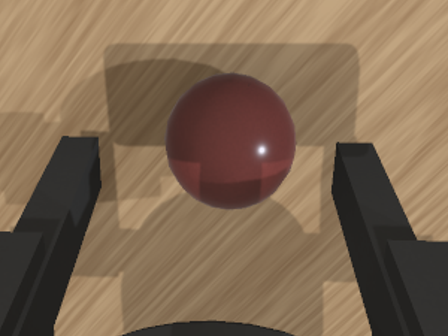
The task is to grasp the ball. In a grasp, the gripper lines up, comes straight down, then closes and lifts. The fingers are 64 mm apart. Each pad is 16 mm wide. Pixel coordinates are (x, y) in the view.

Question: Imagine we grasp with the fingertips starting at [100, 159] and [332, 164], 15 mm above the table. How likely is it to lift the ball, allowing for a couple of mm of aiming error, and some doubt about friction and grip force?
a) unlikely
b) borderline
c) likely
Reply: c
